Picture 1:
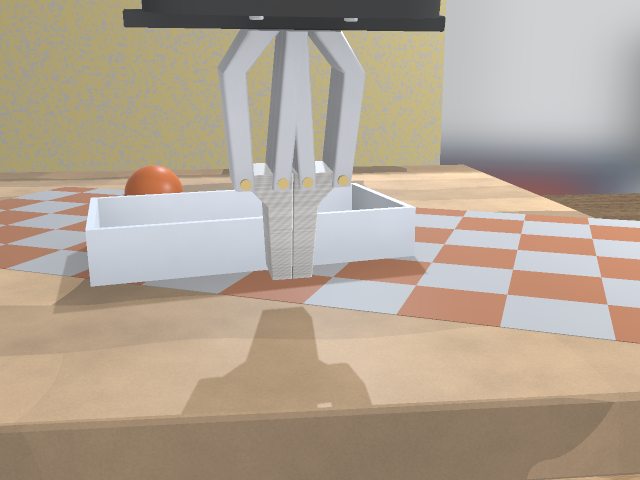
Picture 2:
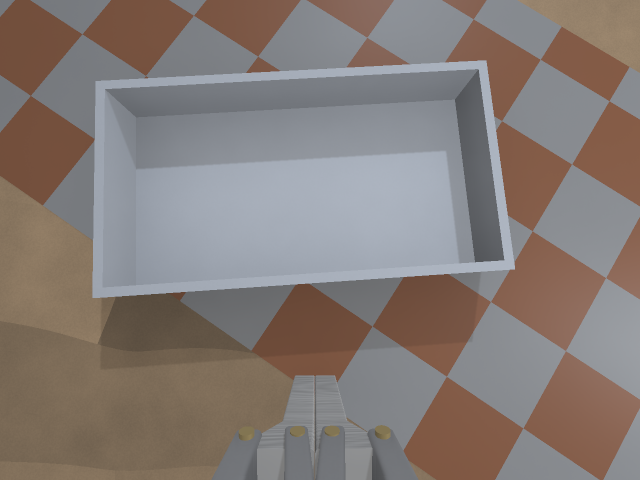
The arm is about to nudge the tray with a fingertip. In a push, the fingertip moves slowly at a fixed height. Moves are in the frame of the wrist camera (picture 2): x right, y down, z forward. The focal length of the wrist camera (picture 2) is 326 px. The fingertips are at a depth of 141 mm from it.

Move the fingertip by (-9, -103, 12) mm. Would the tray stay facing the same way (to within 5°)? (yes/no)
yes

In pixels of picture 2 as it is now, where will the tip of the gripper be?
(296, 163)

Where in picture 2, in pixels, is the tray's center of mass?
(301, 185)
